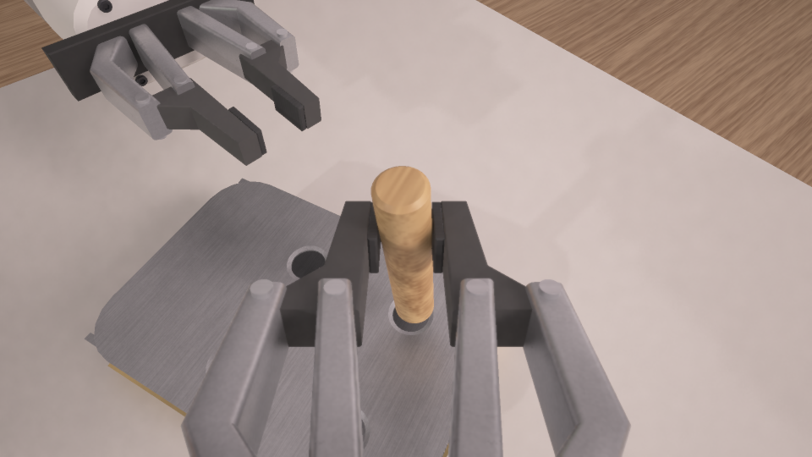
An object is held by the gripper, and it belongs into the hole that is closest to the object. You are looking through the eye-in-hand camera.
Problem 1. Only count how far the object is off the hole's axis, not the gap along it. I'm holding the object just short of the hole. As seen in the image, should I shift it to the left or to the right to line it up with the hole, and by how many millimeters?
To the left, 1.4 mm

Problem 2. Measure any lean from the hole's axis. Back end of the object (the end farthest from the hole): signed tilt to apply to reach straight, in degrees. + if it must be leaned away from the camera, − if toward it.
3.9°

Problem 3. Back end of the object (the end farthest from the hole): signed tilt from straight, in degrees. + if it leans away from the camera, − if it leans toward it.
-3.9°

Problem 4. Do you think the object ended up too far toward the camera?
Yes

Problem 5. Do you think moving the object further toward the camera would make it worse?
Yes

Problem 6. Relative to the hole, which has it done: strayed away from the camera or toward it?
toward

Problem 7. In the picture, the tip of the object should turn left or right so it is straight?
left

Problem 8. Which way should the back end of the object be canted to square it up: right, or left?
It should be canted right.

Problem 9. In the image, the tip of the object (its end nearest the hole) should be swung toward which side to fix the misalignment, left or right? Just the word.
left
